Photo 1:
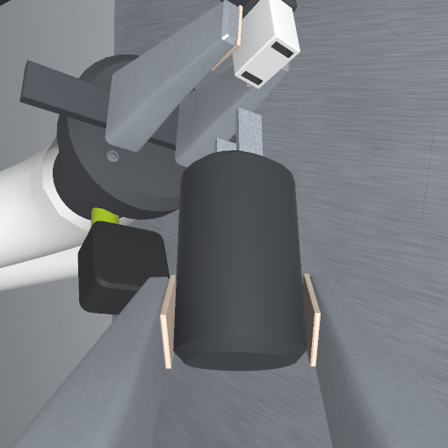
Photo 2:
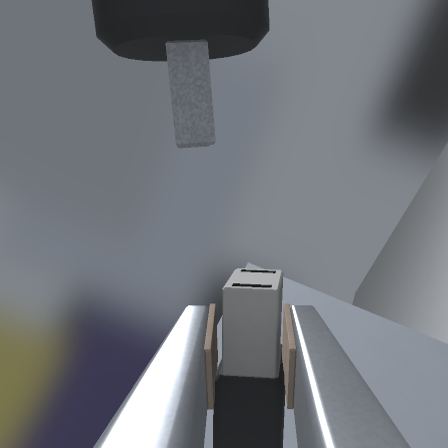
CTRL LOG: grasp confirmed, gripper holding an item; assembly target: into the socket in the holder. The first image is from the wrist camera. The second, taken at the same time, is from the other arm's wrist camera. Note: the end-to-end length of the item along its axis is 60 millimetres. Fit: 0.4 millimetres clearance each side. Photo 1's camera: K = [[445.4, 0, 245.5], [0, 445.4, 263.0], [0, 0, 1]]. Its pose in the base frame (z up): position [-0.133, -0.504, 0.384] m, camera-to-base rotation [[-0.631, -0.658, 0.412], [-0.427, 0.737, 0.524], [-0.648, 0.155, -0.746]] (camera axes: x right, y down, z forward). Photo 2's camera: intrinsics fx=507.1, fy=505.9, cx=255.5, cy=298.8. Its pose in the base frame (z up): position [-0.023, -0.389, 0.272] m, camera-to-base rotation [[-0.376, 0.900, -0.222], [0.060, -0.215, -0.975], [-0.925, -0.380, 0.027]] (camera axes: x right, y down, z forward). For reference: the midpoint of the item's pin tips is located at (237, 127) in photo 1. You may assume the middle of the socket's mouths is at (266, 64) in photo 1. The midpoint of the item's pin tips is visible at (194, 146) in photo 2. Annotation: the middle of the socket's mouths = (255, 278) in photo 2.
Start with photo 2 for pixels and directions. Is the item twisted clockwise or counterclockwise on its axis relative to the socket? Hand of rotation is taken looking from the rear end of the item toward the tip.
counterclockwise

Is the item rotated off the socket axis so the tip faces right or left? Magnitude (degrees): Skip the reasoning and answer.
right, 5.1°

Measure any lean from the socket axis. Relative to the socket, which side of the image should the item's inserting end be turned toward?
Left

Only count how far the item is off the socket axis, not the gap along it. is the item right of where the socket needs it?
no

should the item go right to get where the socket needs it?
yes

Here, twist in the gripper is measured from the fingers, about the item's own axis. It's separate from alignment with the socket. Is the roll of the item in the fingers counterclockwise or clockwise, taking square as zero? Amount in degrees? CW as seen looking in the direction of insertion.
clockwise, 26.7°

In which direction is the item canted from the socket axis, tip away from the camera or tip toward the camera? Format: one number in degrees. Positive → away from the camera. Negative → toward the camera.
0.9

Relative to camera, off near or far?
Near
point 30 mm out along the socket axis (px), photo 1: (280, 153)
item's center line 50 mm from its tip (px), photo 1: (240, 315)
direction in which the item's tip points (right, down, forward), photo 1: [-0.02, -0.92, 0.38]
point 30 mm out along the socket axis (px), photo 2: (259, 110)
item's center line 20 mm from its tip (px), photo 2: (183, 16)
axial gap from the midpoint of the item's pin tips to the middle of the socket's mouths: 24 mm
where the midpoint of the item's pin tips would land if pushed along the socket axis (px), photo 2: (195, 280)
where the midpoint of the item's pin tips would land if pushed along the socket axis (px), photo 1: (228, 57)

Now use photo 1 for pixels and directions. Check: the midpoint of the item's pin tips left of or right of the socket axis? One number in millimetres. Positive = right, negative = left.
-10
